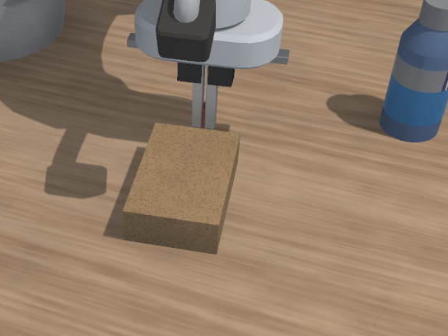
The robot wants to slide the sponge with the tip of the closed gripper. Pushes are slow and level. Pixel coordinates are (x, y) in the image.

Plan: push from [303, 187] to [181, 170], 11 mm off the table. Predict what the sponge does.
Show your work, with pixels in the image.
In the image, it goes mostly left.
The center of mass is at [184, 184].
The push's line passes above the center of mass.
Pushing left, above the center of mass, turns it counterclockwise.
Answer: It slides, and turns counterclockwise by about 30° (seen from above).
